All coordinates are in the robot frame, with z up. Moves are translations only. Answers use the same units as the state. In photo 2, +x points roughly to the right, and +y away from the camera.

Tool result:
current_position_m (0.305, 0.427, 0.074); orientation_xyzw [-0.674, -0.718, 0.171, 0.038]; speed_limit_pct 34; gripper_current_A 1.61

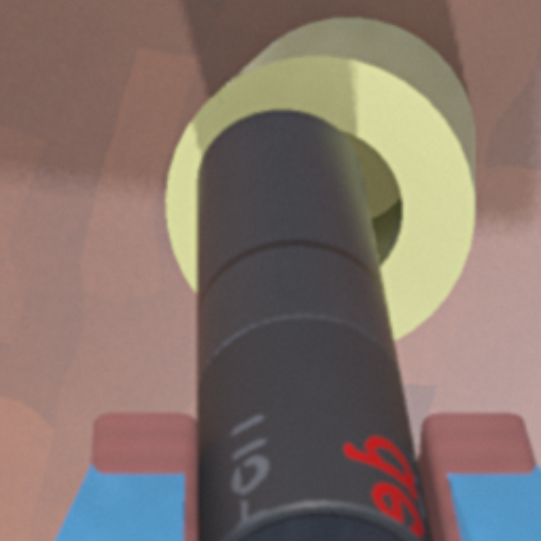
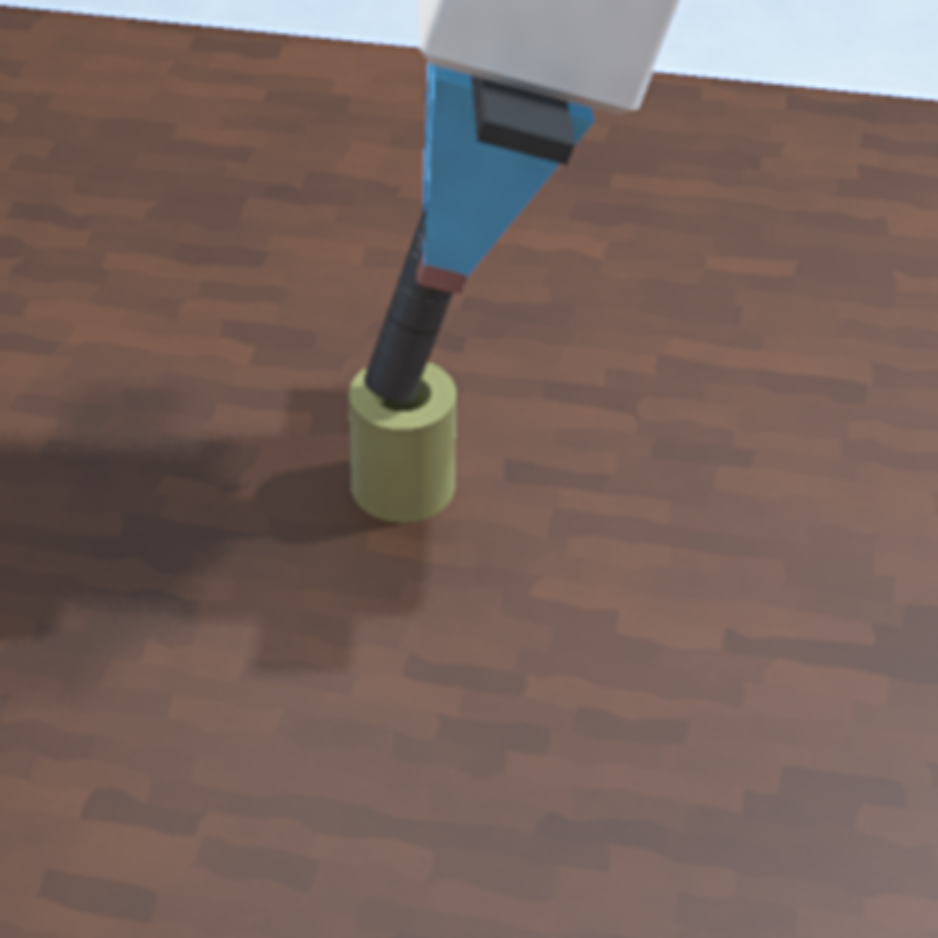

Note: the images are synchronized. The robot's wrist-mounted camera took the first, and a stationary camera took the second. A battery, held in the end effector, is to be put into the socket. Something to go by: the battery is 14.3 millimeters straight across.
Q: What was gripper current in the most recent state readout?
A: 1.61 A
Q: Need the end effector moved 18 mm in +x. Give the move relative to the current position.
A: (0.018, 0.000, 0.000)
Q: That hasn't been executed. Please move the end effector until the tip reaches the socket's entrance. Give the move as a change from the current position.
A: (0.003, 0.003, -0.004)
